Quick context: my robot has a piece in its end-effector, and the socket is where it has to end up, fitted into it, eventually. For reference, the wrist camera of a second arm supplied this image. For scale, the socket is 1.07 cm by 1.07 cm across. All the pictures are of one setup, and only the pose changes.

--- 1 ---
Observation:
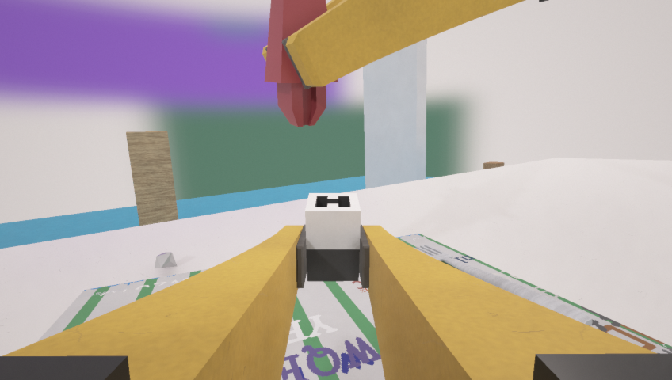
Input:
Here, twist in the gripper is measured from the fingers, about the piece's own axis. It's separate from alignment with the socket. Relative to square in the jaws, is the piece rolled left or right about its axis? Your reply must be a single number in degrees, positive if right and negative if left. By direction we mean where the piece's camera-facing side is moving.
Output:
3

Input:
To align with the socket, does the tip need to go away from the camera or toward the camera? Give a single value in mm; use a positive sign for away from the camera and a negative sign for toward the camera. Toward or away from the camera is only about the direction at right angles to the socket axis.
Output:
1.9

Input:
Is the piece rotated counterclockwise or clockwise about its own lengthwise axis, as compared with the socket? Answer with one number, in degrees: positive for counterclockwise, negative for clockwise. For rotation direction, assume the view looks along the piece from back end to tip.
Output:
30

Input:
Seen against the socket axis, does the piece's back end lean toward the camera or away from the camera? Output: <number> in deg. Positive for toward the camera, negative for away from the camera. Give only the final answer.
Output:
4
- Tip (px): x=302, y=124
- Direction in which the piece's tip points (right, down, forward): [-0.01, 0.93, 0.37]

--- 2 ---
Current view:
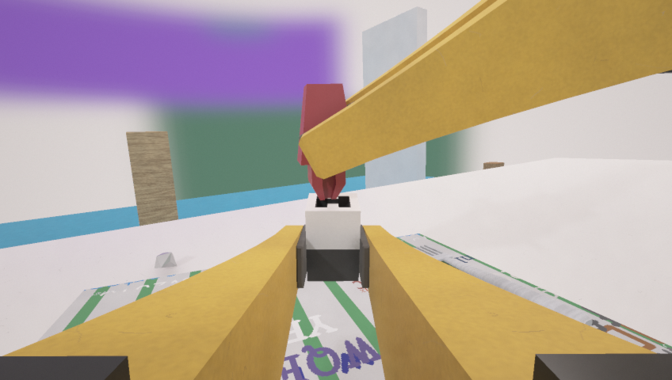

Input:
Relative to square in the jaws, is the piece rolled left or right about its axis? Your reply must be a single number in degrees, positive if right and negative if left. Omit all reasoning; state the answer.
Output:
12

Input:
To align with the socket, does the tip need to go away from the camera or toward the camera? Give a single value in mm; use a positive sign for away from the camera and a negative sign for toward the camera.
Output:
-0.1

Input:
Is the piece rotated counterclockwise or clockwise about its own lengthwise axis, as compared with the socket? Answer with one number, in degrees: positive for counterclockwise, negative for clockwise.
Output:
12

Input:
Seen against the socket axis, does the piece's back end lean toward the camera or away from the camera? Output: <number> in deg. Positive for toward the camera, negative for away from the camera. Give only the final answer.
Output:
-5
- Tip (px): x=326, y=197
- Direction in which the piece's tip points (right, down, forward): [0.03, 0.97, 0.23]

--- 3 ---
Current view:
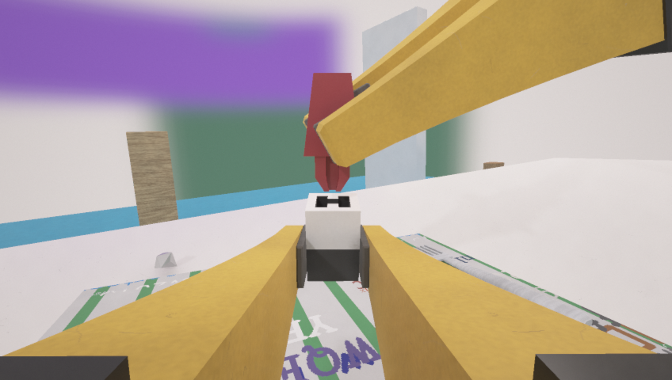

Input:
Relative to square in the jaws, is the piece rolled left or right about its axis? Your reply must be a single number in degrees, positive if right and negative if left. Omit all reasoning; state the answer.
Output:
-14

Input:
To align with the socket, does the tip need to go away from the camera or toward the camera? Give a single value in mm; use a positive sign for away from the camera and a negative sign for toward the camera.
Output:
0.0

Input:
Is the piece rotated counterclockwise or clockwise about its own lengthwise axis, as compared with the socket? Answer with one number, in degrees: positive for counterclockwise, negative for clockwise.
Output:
0

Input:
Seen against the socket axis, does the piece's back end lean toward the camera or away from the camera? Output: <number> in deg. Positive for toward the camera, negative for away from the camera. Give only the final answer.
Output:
0
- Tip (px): x=332, y=189
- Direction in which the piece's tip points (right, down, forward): [0.00, 0.95, 0.31]

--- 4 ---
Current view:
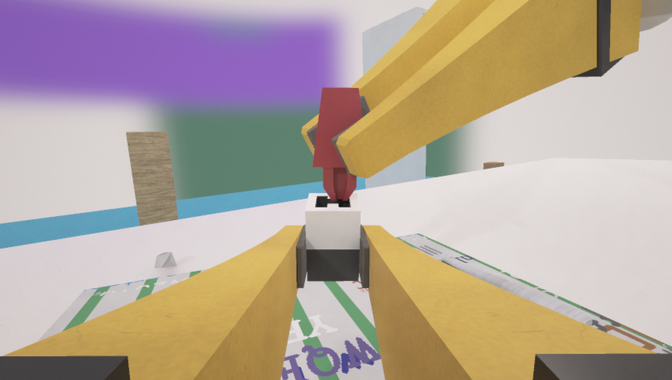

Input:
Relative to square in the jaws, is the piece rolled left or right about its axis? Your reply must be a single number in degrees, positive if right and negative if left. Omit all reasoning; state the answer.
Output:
-28

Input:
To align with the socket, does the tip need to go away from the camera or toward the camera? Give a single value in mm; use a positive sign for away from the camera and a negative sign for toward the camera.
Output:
-2.3

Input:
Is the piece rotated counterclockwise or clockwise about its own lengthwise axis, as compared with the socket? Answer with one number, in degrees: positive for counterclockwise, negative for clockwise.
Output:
0

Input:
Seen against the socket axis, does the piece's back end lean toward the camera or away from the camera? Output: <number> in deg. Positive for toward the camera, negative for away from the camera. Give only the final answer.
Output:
0
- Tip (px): x=339, y=197
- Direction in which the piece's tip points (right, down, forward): [0.00, 0.95, 0.31]

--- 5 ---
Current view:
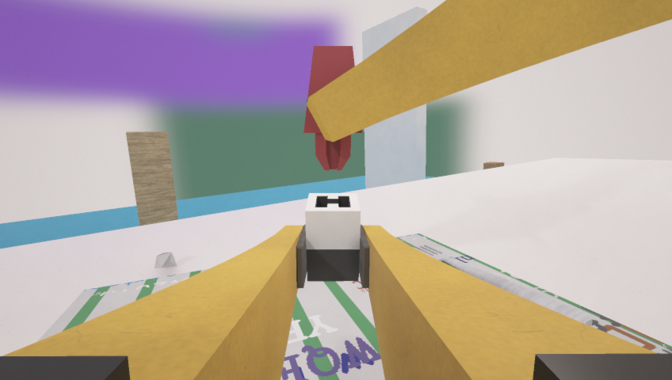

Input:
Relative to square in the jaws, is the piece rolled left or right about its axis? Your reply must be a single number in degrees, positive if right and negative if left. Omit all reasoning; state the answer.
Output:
0

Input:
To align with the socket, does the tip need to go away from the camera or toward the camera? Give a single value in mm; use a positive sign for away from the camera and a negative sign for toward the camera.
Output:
0.0

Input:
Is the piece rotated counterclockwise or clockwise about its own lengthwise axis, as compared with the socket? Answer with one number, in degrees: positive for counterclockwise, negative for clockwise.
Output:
0

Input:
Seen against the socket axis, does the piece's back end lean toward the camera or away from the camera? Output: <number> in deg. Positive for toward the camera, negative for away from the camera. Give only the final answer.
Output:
0
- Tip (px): x=333, y=168
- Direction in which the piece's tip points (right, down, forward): [0.00, 0.95, 0.31]

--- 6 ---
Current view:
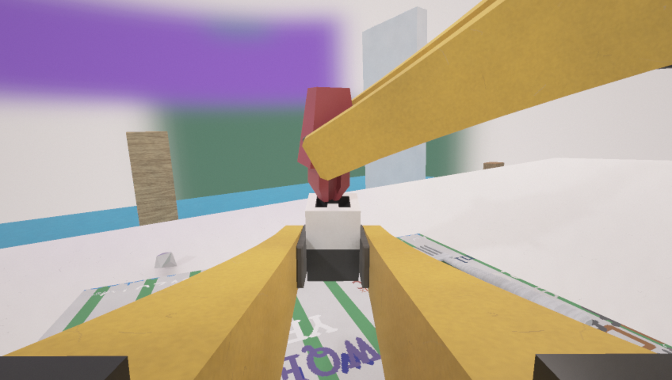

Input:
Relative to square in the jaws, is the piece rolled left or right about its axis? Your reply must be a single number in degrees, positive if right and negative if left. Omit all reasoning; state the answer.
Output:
24

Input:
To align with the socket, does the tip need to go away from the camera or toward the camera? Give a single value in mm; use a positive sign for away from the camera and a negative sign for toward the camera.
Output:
-1.3

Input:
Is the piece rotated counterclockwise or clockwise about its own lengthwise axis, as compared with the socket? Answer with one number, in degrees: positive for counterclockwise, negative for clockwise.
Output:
24

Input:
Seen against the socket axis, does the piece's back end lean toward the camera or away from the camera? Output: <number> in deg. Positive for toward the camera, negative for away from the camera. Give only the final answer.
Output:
-2
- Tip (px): x=328, y=199
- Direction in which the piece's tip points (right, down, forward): [-0.01, 0.96, 0.27]
